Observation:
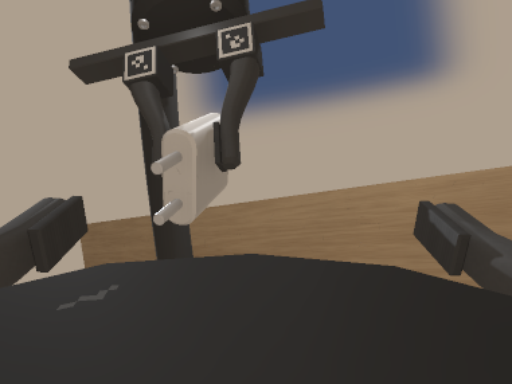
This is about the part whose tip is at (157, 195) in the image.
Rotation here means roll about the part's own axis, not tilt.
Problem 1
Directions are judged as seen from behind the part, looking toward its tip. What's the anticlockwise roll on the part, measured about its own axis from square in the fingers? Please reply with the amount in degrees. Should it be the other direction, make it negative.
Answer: 17
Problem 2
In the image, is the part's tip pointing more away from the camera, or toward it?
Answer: toward
